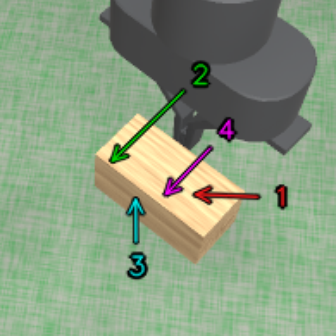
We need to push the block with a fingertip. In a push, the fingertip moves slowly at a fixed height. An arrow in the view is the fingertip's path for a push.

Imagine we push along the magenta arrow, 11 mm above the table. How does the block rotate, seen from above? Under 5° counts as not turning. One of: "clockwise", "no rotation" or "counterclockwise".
no rotation
